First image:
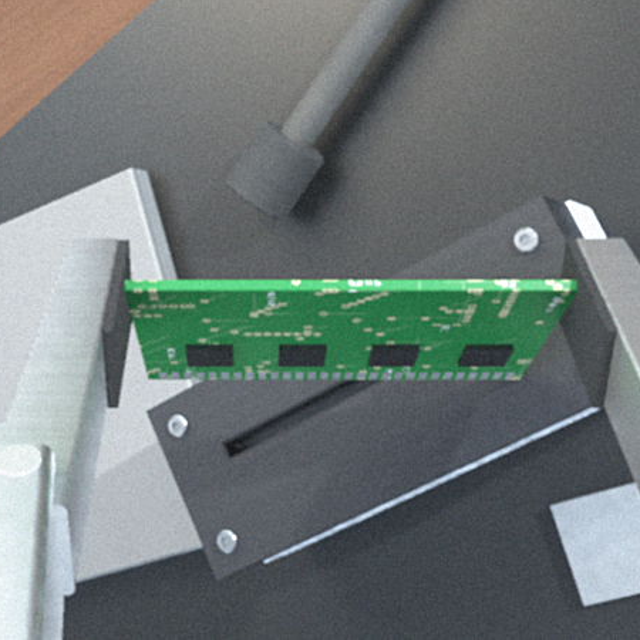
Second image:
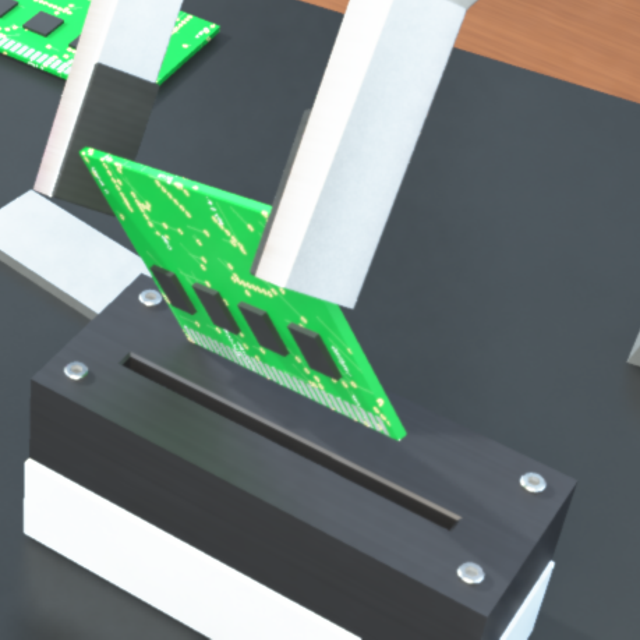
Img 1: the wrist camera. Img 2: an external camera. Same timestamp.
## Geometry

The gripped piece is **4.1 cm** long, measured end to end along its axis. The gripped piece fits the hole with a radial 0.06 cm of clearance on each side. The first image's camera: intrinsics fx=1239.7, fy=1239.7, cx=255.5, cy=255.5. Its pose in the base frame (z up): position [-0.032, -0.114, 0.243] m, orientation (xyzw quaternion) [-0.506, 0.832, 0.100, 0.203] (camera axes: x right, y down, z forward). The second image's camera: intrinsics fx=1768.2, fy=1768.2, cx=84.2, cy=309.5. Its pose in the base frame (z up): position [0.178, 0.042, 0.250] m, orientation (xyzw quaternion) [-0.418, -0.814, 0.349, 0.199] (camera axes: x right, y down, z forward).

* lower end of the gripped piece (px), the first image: [333, 375]
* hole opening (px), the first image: [367, 378]
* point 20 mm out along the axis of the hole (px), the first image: [321, 384]
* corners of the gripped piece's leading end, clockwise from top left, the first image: [154, 370], [512, 370], [513, 379], [154, 379]
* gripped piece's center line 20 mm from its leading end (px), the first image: [341, 335]
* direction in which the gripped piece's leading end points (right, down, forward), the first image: [0.00, 0.39, 0.92]
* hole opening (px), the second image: [283, 437]
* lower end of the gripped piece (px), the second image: [288, 383]
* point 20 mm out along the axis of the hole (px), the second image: [297, 349]
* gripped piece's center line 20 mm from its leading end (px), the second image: [233, 285]
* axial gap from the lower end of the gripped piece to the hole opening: 14 mm
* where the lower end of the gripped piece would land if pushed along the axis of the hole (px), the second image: [279, 442]
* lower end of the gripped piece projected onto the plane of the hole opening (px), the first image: [363, 371]

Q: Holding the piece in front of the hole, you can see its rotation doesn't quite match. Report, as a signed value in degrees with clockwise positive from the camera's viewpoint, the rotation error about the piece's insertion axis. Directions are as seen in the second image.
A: +22 degrees

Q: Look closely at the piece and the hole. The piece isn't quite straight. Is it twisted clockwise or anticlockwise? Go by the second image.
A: clockwise

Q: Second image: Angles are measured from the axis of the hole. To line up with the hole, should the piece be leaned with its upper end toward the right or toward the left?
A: Its upper end should be leaned toward the right.

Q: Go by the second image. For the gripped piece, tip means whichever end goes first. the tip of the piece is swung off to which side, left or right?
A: right

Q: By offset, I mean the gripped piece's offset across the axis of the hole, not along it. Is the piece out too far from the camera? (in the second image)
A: No

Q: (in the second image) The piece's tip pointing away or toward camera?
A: toward

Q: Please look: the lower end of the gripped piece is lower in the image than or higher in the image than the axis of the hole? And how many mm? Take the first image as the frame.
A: 1 mm higher

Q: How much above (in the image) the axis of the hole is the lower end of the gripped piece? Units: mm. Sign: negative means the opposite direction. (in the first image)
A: +1
